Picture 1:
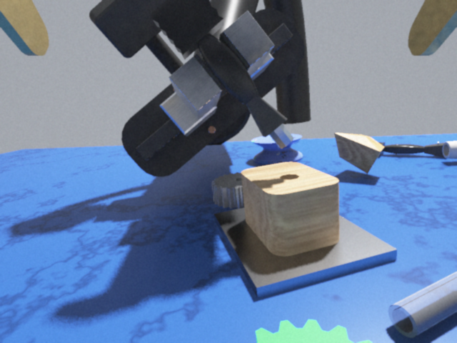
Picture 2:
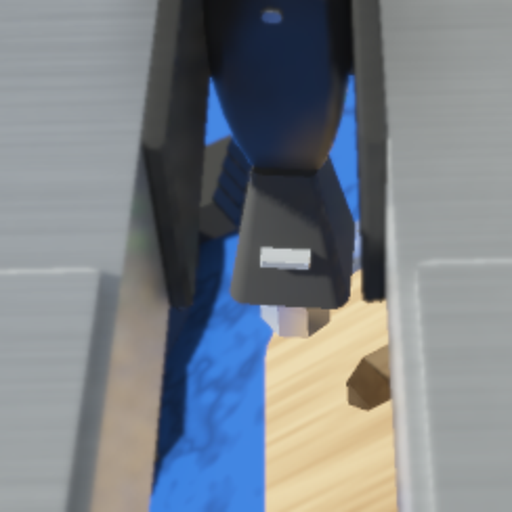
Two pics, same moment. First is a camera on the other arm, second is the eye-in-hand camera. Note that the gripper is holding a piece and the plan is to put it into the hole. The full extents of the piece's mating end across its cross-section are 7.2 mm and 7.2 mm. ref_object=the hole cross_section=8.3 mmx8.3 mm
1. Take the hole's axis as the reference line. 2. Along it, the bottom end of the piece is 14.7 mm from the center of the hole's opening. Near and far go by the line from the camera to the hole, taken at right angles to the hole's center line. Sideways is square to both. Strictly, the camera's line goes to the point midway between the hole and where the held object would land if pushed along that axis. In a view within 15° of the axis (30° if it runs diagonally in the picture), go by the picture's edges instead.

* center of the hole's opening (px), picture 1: (289, 176)
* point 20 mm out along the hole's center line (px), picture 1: (286, 132)

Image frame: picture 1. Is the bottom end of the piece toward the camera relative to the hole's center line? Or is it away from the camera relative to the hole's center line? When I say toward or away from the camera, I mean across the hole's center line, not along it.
away

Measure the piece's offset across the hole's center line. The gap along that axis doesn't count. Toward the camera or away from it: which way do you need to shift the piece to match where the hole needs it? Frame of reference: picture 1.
Toward
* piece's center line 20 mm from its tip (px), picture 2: (289, 184)
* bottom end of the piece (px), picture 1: (287, 143)
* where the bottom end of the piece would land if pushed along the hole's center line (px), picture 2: (373, 393)
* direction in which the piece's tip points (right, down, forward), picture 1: [0.64, 0.76, 0.12]
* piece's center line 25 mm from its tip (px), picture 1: (251, 98)
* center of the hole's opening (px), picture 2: (378, 376)
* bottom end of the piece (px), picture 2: (297, 310)
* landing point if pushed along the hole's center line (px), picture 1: (288, 175)
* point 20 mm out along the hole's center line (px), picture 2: (274, 262)

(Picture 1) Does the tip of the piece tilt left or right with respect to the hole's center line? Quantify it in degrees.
right, 34 degrees

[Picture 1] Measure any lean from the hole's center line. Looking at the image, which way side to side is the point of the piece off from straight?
Right
